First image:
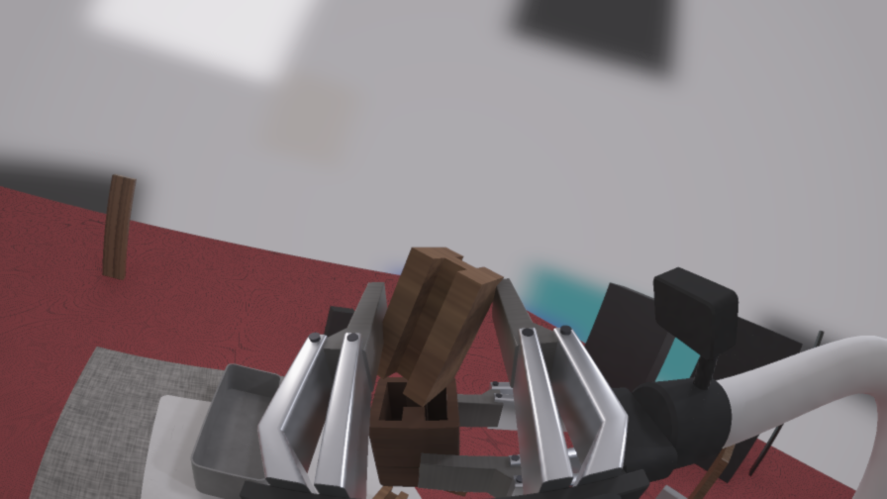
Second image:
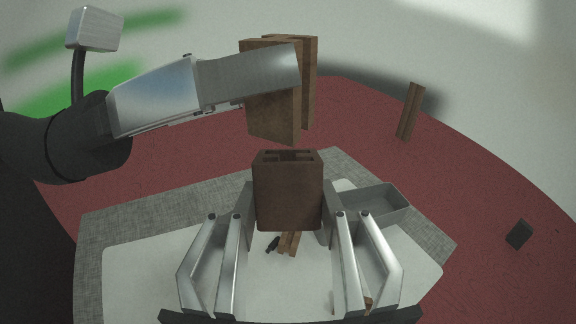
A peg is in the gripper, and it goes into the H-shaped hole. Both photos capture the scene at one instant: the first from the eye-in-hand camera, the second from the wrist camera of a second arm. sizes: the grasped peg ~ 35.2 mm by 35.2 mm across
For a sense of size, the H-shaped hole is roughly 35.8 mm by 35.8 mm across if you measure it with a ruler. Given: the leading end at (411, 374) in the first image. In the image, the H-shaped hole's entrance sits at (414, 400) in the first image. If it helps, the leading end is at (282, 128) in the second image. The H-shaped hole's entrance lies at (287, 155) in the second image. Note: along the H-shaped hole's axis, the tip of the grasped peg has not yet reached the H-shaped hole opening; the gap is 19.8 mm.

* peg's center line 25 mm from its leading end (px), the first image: (428, 336)
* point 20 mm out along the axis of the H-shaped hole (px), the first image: (412, 371)
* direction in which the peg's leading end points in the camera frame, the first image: [-0.38, 0.91, 0.19]
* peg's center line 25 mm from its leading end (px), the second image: (281, 96)
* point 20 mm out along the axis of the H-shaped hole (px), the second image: (286, 128)
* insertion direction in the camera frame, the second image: [0.02, 0.96, 0.26]
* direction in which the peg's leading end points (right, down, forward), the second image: [0.01, 0.78, 0.63]
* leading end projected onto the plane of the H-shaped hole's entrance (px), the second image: (282, 155)
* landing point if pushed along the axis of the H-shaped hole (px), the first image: (413, 403)

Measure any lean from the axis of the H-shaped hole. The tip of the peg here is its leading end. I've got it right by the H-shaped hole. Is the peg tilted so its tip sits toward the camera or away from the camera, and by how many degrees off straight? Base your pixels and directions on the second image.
Tip away from the camera, 24.0°

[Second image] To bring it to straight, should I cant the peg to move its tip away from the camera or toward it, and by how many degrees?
Tip toward the camera, 24.0°

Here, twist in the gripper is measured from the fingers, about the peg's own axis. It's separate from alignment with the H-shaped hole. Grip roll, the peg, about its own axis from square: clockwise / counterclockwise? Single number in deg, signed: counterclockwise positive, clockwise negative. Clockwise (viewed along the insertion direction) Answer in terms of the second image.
-28.1

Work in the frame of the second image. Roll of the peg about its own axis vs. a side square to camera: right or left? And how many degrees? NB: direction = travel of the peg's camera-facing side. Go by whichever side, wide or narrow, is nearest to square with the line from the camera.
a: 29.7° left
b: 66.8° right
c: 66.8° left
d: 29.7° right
a

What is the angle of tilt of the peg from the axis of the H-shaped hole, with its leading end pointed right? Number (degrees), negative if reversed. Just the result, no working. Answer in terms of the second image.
-0.3

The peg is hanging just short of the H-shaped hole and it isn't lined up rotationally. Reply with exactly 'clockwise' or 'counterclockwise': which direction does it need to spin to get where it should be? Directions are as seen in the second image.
counterclockwise

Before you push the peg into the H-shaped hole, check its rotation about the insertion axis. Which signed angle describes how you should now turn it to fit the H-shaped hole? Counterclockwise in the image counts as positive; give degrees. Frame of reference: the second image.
+28.2°

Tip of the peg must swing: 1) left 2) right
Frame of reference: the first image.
2

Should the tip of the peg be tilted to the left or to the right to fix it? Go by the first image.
The tip should be tilted to the right.

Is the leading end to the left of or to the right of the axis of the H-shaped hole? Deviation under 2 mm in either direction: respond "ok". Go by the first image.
ok
